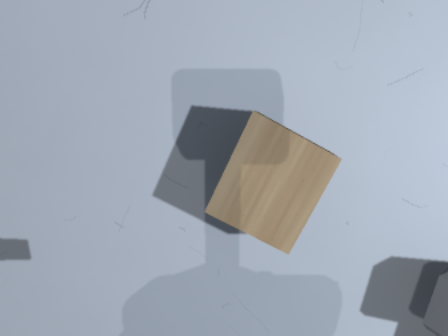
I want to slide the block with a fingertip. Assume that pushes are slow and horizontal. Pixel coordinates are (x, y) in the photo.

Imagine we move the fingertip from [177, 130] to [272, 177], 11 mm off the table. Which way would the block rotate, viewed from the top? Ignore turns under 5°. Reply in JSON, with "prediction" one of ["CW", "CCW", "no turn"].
{"prediction": "no turn"}
